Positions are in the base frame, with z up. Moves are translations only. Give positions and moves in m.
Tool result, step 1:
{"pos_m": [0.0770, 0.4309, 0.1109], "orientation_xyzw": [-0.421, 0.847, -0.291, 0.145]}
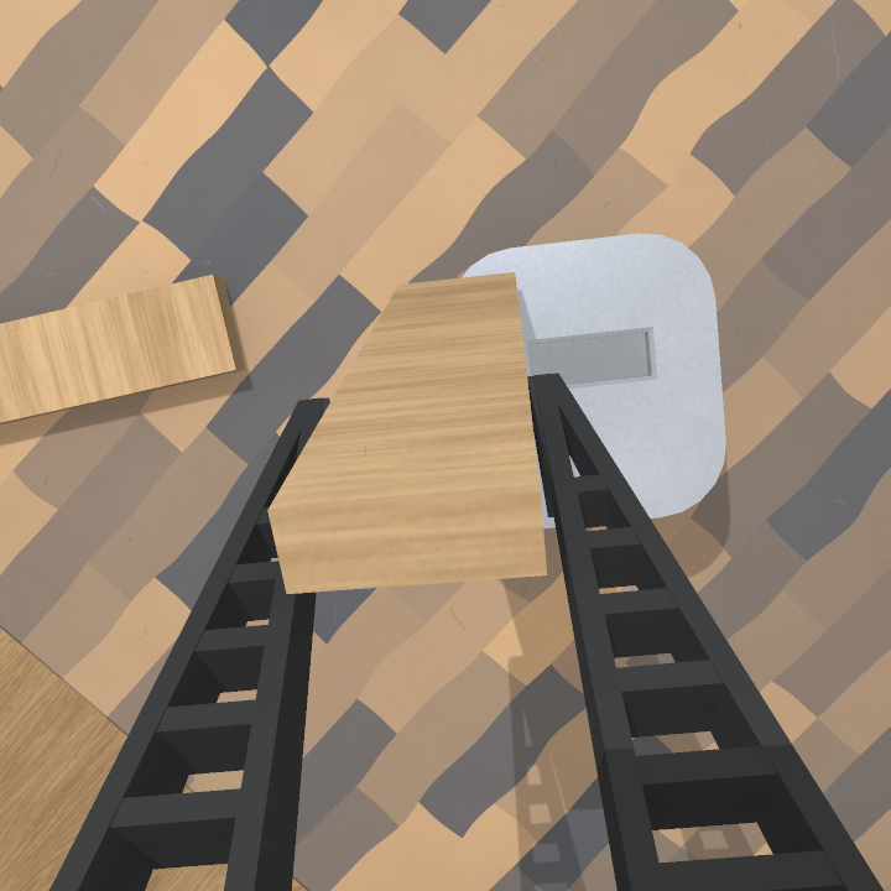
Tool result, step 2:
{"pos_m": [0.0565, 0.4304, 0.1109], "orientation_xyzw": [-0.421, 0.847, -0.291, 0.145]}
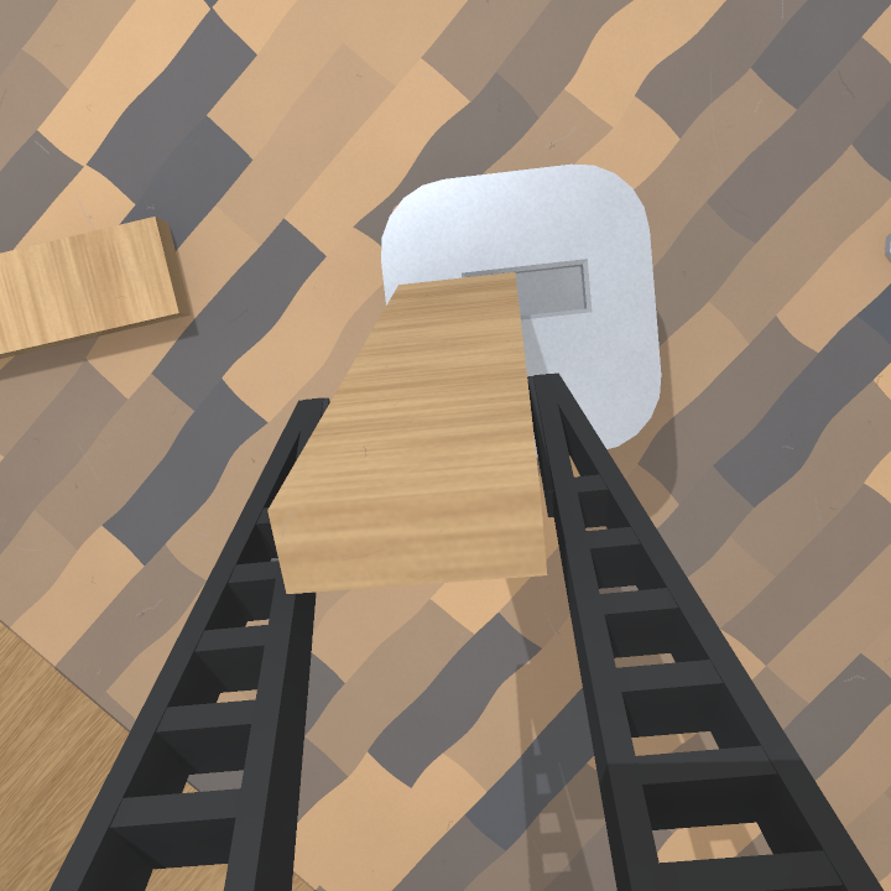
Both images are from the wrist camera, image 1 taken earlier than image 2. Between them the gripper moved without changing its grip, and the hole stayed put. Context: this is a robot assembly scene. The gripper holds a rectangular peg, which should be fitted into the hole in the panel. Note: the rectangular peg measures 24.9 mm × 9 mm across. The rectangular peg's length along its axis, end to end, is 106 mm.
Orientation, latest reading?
[-0.421, 0.847, -0.291, 0.145]

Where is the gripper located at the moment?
[0.0565, 0.4304, 0.1109]

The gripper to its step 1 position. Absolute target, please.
[0.0770, 0.4309, 0.1109]
